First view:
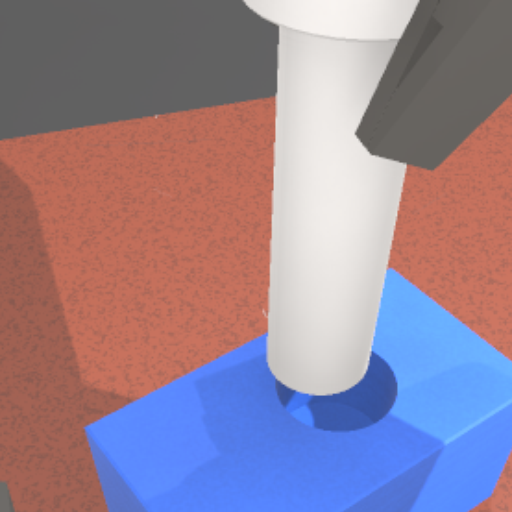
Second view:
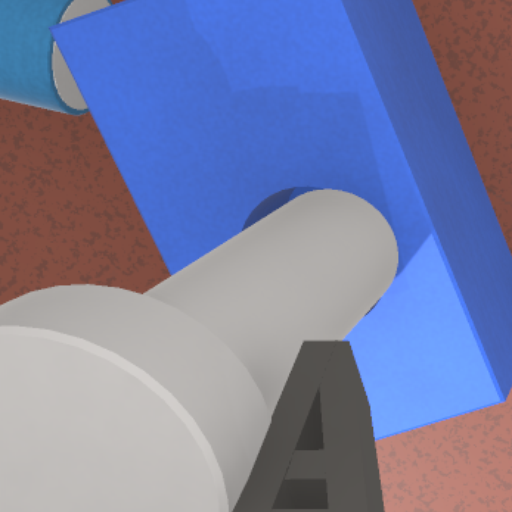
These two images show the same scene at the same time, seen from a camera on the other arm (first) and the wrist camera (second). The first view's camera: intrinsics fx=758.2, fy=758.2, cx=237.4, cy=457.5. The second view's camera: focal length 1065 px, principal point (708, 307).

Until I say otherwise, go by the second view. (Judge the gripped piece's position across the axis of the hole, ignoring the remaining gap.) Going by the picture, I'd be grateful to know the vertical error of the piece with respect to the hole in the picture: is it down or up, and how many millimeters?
Up, 2 mm
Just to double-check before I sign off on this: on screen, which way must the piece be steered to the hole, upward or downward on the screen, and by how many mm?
Downward, 2 mm
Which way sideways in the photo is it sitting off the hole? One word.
right
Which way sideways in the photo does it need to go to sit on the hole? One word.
left
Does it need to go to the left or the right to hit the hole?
left
